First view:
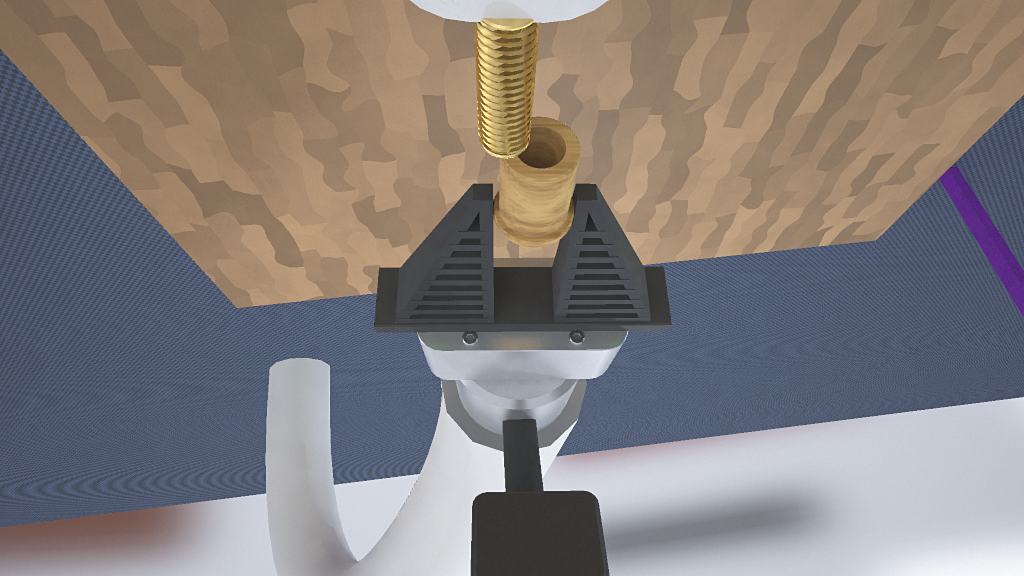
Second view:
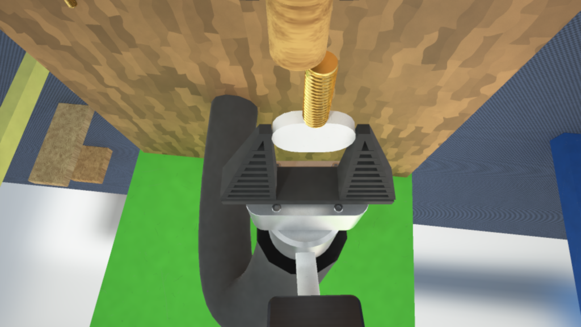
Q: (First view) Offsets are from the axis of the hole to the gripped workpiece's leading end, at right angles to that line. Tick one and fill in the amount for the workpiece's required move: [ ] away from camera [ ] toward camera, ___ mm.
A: Away from camera, 1.6 mm
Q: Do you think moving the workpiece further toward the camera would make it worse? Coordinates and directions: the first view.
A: Yes
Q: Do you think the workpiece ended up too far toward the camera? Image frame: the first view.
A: Yes
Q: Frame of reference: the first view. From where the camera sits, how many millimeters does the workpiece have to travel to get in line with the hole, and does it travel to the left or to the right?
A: 7.1 mm, to the right
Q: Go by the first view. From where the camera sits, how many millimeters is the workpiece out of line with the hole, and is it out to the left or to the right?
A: 7.1 mm, to the left
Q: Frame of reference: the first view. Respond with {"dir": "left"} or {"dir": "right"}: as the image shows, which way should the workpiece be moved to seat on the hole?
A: {"dir": "right"}
